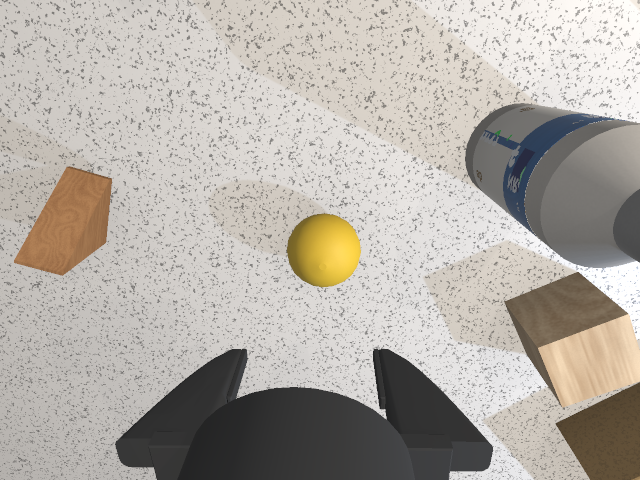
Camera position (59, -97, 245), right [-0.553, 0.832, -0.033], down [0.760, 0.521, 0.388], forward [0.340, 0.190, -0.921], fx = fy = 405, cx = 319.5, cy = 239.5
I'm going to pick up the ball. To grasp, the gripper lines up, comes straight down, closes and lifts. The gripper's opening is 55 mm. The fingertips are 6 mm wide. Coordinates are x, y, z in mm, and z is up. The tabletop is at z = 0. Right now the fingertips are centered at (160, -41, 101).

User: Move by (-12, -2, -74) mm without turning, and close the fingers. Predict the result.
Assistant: It's held firmly, and lifts cleanly.
